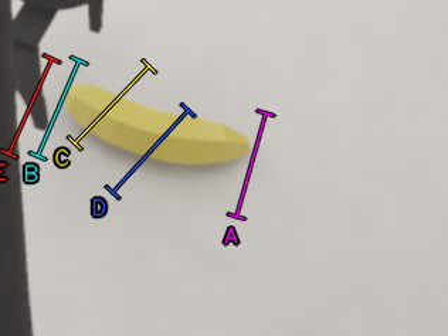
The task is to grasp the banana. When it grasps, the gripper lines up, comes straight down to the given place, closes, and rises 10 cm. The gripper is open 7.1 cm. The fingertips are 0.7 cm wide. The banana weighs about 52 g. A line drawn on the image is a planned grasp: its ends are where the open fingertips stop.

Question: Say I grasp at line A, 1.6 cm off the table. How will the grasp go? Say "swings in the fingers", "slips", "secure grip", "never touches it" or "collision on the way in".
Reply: never touches it
